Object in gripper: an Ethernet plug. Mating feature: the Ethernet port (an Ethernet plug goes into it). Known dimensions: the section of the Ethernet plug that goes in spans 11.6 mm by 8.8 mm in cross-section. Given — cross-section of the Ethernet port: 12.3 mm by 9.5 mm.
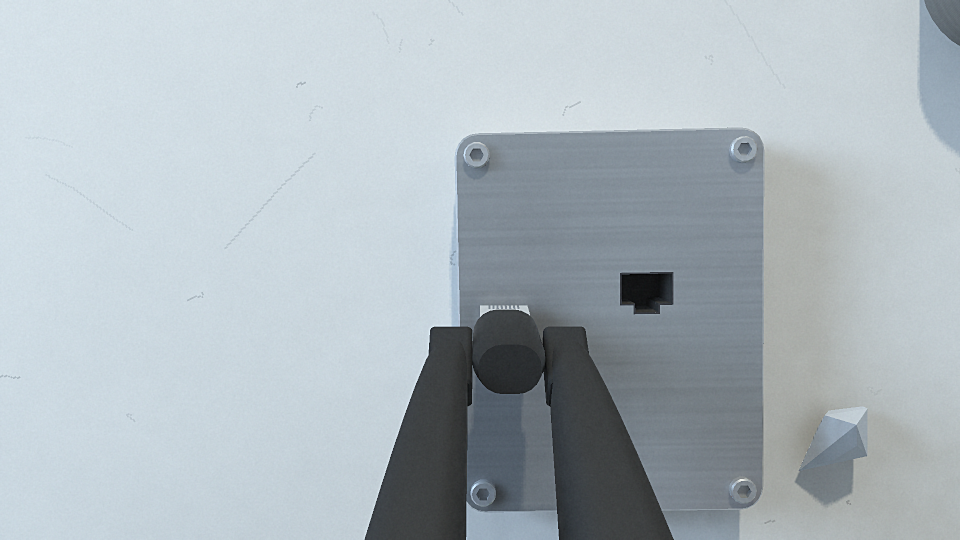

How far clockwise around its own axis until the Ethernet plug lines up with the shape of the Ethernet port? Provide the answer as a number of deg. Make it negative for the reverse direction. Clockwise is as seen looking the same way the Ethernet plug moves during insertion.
-1
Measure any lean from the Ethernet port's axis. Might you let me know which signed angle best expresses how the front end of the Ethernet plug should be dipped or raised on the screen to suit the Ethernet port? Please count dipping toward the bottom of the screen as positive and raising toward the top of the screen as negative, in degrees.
+7°
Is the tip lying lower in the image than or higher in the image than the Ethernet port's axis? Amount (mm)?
Lower, 7 mm
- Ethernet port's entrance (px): (646, 288)
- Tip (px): (503, 318)
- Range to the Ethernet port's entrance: 18.9 cm
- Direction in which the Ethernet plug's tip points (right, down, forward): [0.00, -0.18, 0.98]
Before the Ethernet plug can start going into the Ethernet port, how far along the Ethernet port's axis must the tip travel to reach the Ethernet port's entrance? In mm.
Hard to tell when looking along the axis: about 0 to 8 mm. A look from the side would help.
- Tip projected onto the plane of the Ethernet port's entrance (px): (503, 317)
